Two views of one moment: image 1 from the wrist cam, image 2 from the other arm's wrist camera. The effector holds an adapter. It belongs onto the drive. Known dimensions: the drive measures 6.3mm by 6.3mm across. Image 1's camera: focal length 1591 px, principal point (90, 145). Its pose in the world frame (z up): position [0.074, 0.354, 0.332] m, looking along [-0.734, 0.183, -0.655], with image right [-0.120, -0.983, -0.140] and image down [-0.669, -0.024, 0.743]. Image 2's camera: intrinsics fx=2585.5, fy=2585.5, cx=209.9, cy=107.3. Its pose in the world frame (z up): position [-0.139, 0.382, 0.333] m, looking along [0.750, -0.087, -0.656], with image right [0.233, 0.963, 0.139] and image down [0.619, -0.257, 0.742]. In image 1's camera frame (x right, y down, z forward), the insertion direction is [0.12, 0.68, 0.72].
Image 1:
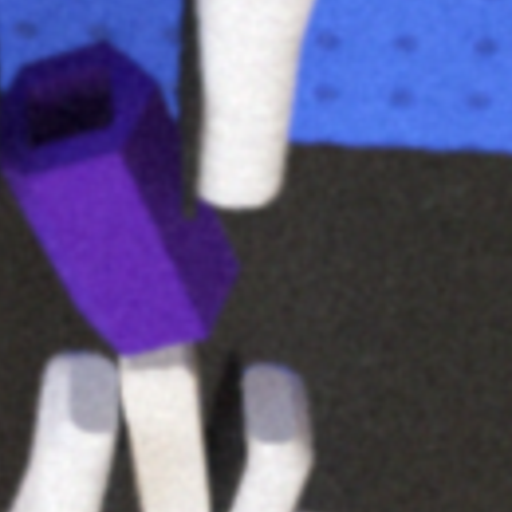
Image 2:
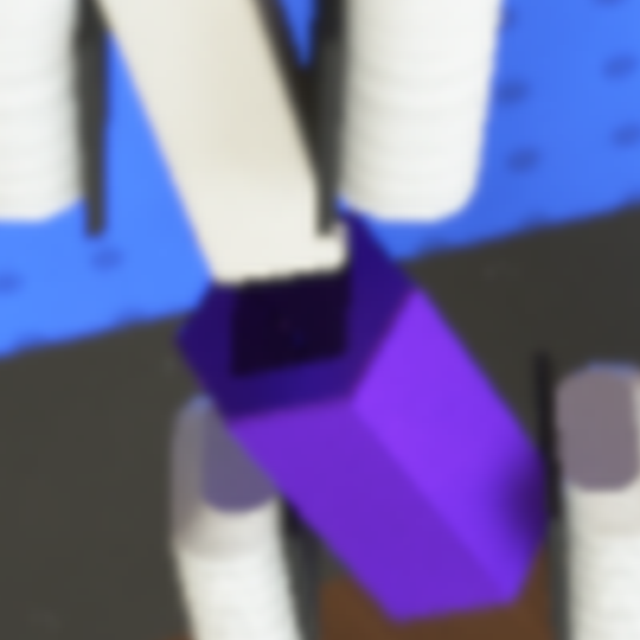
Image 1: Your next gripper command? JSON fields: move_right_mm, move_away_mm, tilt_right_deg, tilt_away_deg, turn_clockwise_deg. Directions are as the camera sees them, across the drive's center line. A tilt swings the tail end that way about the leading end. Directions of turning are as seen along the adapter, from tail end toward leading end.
{"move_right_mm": -1.1, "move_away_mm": 0.0, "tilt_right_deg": 12, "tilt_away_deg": -1, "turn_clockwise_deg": 3}
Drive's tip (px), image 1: (155, 347)
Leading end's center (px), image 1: (160, 291)
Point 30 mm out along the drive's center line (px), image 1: (119, 103)
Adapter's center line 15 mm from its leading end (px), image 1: (103, 176)
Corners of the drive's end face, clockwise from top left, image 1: (124, 325), (184, 320), (187, 370), (125, 374)
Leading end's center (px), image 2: (290, 312)
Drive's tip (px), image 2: (279, 227)
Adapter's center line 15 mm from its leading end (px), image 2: (399, 448)
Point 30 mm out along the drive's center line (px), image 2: (387, 520)
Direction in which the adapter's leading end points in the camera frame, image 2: [-0.43, -0.56, -0.71]
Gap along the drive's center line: 8 mm
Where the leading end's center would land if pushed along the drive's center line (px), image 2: (258, 229)
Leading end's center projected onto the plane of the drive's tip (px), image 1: (167, 345)
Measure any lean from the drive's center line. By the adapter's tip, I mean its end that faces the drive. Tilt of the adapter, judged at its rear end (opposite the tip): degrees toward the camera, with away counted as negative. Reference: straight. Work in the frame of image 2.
3°
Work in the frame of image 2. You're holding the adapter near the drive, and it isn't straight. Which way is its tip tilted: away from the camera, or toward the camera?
away
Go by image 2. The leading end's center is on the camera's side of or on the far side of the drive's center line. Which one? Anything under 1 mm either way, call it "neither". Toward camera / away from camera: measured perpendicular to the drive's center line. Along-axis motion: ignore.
neither
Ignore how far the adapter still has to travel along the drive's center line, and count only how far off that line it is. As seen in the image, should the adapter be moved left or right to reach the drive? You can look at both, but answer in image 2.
Right
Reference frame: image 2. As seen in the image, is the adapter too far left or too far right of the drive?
Too far left
